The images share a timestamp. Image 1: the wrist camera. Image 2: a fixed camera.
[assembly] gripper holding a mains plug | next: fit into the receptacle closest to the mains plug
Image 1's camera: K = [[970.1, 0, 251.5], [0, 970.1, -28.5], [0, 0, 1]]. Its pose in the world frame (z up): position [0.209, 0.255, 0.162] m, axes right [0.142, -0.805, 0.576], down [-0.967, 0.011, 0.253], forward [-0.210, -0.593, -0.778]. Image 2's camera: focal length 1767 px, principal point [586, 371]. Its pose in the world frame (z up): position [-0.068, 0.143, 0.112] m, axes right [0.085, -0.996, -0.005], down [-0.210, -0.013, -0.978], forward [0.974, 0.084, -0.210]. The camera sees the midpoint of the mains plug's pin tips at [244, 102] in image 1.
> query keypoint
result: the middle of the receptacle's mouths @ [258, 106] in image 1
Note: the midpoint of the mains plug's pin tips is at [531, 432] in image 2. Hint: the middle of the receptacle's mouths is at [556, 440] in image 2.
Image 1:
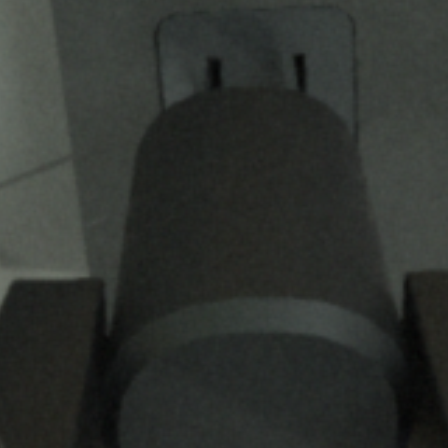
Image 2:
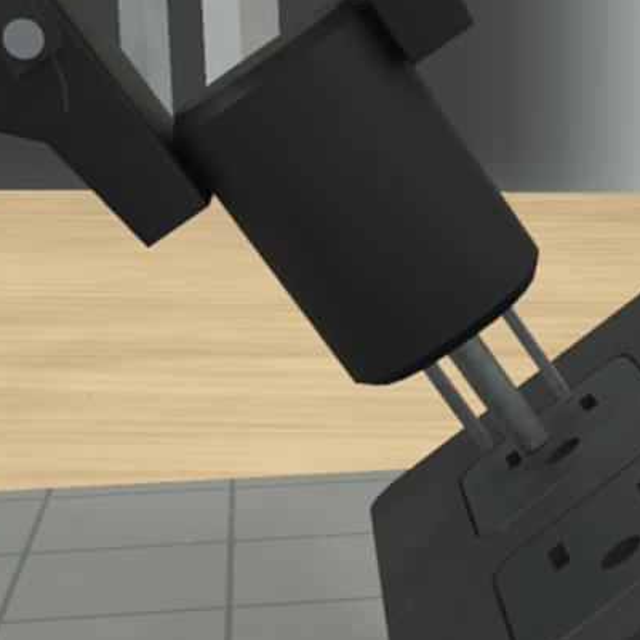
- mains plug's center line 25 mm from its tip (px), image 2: [424, 283]
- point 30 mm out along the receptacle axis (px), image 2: [418, 263]

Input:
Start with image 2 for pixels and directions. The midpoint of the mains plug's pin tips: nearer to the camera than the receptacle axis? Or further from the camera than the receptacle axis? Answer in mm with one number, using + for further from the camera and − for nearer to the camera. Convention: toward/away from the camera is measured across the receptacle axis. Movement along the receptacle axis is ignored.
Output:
2

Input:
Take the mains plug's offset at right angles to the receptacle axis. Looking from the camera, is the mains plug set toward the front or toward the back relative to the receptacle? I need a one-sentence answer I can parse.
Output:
It is set toward the back.
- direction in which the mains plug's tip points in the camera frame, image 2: [0.54, 0.78, 0.30]
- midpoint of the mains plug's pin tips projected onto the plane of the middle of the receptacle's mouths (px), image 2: [541, 445]
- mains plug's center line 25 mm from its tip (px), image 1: [248, 204]

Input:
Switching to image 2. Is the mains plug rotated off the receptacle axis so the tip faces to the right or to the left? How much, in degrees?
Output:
2 degrees left
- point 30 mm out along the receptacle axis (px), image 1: [256, 223]
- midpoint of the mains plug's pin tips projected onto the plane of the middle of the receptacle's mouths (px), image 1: [244, 95]

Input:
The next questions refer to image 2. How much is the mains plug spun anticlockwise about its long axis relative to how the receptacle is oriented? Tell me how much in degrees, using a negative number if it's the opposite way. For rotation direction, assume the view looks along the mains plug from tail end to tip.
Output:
-3

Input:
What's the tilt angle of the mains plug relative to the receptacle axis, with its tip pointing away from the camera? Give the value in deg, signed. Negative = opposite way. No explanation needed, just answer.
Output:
3

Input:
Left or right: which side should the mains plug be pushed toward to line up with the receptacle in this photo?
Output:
right

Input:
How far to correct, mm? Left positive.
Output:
-2 mm
